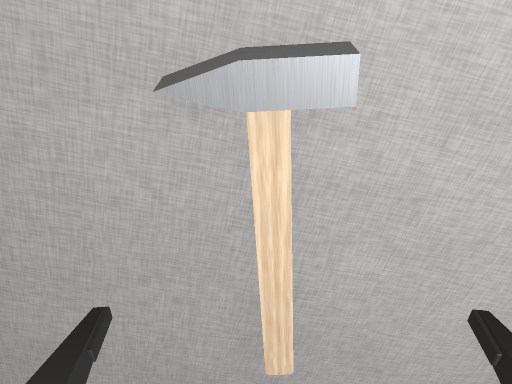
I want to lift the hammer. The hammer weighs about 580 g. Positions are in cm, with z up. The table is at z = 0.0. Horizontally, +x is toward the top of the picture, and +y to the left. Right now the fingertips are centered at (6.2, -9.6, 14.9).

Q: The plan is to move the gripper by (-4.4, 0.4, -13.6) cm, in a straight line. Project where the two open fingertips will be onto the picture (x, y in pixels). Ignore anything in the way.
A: (183, 191) and (351, 192)

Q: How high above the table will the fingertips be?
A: 1.3 cm

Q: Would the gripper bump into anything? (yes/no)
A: no

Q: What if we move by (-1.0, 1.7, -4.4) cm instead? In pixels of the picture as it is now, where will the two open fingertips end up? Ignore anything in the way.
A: (109, 243) and (374, 245)

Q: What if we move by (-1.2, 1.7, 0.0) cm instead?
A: (67, 336) and (406, 339)

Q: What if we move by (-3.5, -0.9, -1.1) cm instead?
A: (163, 350) and (454, 353)

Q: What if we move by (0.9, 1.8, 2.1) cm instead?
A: (4, 354) and (442, 358)

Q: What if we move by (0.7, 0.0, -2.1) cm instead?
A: (126, 247) and (447, 250)
